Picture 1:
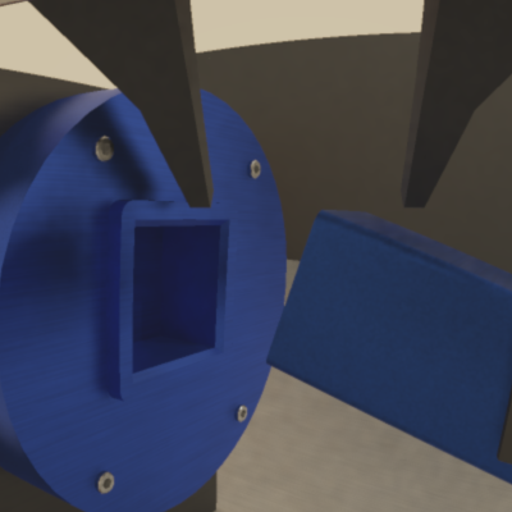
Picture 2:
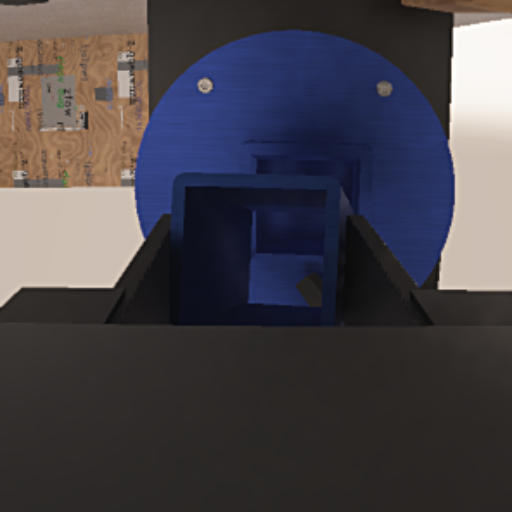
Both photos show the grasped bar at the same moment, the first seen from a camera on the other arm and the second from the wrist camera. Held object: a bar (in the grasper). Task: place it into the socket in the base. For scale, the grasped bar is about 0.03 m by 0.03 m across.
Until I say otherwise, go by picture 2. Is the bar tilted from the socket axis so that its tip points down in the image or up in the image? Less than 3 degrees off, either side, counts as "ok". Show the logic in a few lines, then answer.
Tip at (296, 259)
50 mm back along its center line: (266, 259)
If it were straight, that would be at (282, 330)
The difference has a component of 66.6 px up in the image
At about 4.72 px/mm, that's 66.6 / 4.72 = 14.1 mm
Its back end leans asin(14.1 / 50) = 16° that way, so its tip points down in the image
Final answer: Down
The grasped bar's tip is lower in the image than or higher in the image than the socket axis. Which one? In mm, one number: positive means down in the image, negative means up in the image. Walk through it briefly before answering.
Tip at (296, 259), socket at (304, 209)
Gap along the axis ≈ 33.1 mm
Pushed straight in, it lands at (302, 229)
Its miss has a component of 20.1 px down in the image
Scale that way ≈ 3.08 px/mm
Offset = 20.1 / 3.08 = 6.5 mm
Final answer: +6.5
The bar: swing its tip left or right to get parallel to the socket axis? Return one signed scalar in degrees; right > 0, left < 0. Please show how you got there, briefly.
Tip at (296, 259)
50 mm back along its center line: (266, 259)
If it were straight, that would be at (282, 330)
The difference has a component of 18.4 px left
At about 5.02 px/mm, that's 18.4 / 5.02 = 3.7 mm
Its back end leans asin(3.7 / 50) = 4° that way, so its tip points right
Final answer: -4
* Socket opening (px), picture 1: (184, 294)
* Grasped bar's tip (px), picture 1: (320, 282)
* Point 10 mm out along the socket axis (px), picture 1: (220, 300)
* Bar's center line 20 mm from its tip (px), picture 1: (413, 324)
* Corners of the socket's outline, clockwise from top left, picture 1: (139, 227), (225, 225), (220, 348), (137, 375)
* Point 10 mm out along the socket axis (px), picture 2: (303, 216)
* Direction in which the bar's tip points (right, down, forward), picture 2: [0.19, -0.02, 0.98]
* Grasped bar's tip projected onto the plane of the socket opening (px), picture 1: (186, 265)
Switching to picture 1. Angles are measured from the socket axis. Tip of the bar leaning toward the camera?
Yes
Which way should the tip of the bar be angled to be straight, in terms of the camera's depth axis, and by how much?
Away from the camera, 7°
